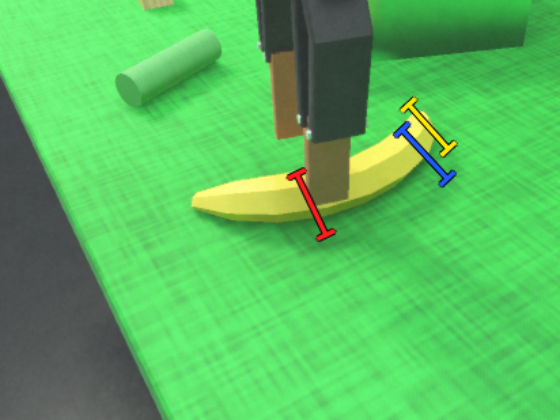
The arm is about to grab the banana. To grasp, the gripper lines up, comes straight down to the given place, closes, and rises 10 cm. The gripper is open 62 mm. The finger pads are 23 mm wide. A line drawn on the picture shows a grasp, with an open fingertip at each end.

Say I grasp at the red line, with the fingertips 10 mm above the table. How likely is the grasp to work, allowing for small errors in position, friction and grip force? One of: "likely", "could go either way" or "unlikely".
likely
